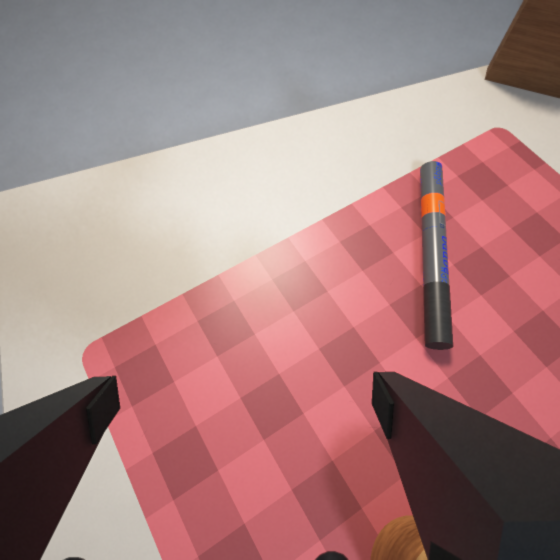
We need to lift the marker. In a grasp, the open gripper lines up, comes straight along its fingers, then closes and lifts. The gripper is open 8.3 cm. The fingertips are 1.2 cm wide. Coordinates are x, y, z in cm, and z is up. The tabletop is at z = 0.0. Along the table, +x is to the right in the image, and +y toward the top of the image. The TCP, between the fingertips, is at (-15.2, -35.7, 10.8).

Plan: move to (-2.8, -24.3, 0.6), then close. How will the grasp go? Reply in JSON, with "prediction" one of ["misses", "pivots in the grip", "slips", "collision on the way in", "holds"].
{"prediction": "holds"}
